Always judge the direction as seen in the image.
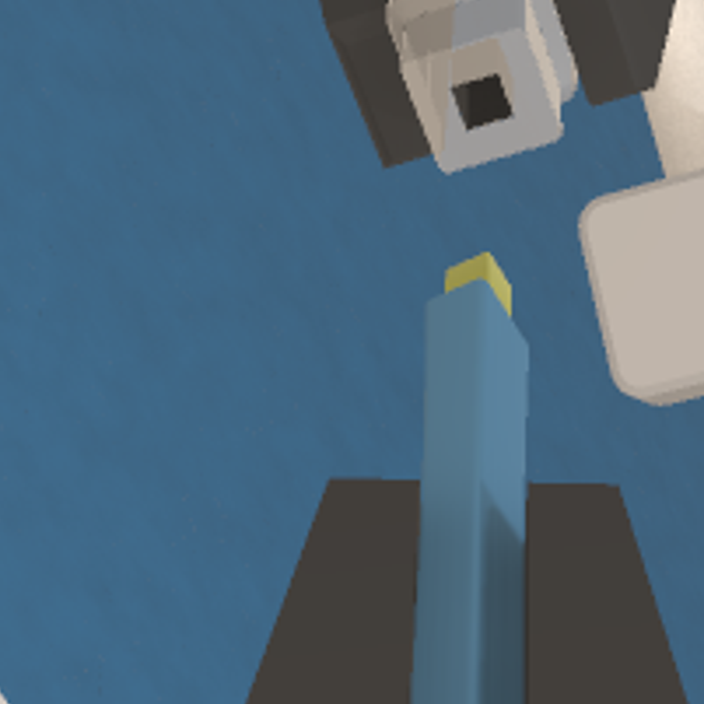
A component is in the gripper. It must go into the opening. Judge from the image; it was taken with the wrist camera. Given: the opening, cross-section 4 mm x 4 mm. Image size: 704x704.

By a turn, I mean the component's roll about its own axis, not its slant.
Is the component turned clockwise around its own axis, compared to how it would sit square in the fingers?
no
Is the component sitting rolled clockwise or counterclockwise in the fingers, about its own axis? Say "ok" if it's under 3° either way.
counterclockwise
